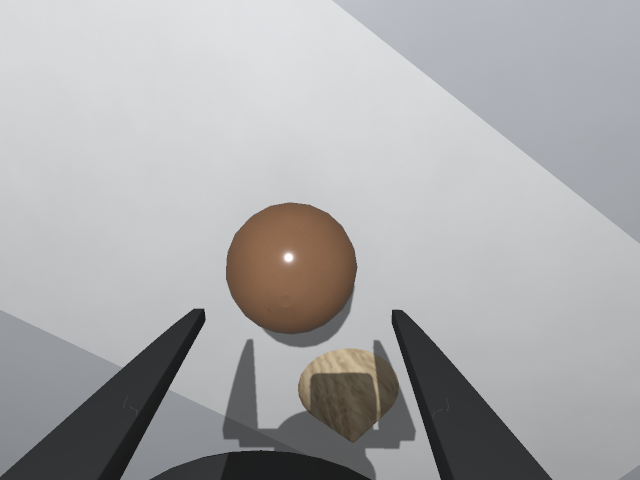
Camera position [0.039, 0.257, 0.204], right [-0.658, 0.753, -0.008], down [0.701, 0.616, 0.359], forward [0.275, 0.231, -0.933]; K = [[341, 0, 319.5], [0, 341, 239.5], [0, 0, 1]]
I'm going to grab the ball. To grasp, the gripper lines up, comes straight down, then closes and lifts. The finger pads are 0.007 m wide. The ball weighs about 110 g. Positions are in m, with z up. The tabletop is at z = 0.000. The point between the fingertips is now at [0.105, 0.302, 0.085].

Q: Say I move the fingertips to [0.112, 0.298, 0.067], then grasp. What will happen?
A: It slips out of the fingers as they lift.

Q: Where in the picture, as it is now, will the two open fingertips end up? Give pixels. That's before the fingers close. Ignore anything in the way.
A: [202, 297] and [366, 298]

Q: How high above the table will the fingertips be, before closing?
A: 0.067 m

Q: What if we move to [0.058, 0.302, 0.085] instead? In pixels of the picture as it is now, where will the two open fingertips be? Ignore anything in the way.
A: [277, 232] and [482, 233]

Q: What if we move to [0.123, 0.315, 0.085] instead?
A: [207, 359] and [383, 360]

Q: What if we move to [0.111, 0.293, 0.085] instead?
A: [179, 312] and [365, 313]

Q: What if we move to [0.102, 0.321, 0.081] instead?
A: [250, 330] and [427, 332]

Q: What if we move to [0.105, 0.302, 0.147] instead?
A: [121, 459] and [441, 462]

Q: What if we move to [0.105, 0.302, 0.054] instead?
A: [225, 279] and [380, 279]

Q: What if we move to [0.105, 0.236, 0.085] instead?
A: [54, 211] and [263, 212]
